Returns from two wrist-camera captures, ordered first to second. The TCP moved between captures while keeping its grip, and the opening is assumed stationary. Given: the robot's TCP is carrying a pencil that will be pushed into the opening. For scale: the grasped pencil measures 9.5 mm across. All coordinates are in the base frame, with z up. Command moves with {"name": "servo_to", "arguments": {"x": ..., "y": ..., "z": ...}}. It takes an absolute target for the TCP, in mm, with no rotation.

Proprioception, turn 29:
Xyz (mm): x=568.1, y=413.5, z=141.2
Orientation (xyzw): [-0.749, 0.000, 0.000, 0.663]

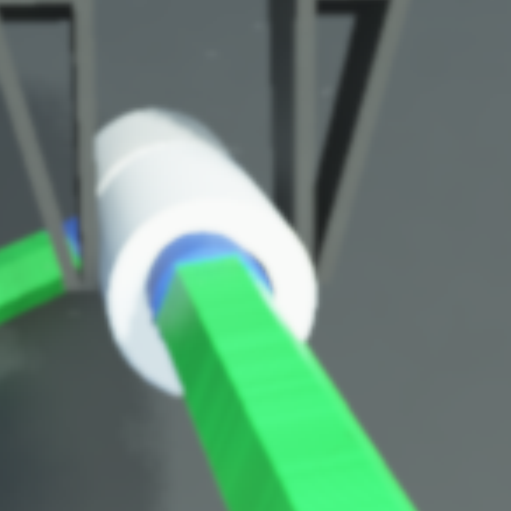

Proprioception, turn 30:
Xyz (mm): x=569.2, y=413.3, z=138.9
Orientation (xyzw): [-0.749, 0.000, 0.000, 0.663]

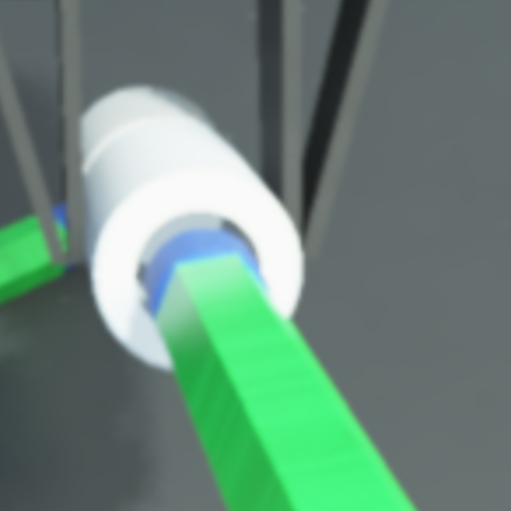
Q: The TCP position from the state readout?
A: x=569.2, y=413.3, z=138.9

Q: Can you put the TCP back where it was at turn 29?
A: {"name": "servo_to", "arguments": {"x": 568.1, "y": 413.5, "z": 141.2}}
